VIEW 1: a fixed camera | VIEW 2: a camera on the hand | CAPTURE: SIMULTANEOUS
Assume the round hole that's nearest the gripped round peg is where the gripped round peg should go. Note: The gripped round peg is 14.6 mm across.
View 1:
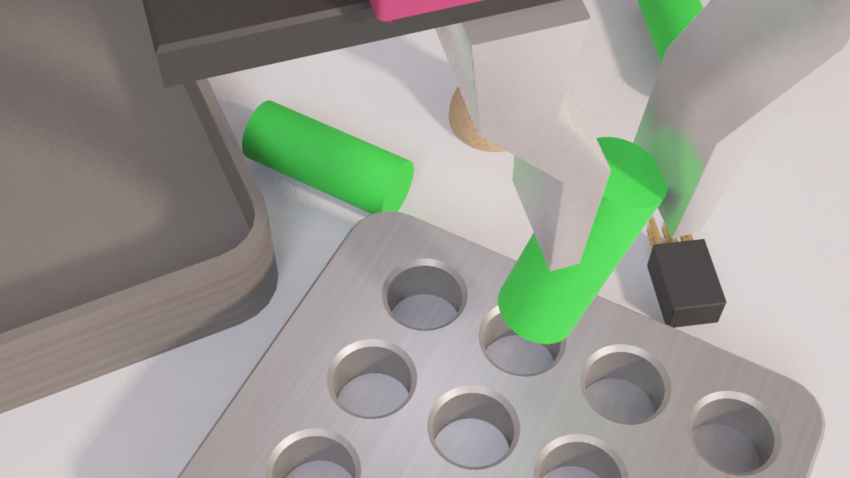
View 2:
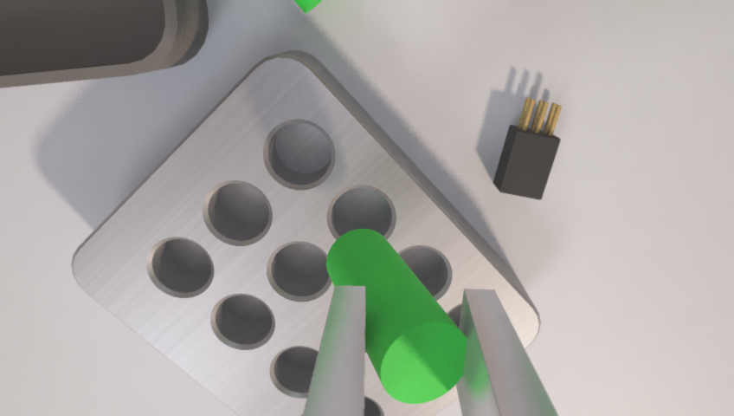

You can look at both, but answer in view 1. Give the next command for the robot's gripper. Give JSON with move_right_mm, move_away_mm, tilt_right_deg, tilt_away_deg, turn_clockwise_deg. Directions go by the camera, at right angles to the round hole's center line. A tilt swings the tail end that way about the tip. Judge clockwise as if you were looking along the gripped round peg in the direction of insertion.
{"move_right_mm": -1.6, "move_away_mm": 3.3, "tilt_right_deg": -15, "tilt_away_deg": -7, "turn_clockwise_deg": 0}

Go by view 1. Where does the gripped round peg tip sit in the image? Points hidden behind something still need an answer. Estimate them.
x=536, y=309

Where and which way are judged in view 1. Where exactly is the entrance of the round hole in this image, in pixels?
x=522, y=337

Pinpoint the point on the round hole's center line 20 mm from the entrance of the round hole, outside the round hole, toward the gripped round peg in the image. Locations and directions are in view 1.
x=531, y=279

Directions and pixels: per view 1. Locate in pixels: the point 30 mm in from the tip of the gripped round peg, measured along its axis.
x=605, y=201

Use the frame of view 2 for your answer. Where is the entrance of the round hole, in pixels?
x=361, y=218

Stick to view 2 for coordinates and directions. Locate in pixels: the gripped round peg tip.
x=359, y=260

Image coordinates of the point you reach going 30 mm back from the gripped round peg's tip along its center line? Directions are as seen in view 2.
x=409, y=337

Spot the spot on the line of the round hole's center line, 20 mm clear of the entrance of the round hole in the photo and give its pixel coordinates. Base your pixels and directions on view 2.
x=360, y=251

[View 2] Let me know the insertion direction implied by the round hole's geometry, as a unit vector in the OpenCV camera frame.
[0.00, -0.33, 0.94]

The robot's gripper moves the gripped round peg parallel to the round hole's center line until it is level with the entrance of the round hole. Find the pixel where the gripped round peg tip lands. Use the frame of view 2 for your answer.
x=360, y=232

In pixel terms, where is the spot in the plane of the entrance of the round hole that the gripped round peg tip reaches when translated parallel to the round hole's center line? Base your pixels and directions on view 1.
x=528, y=354
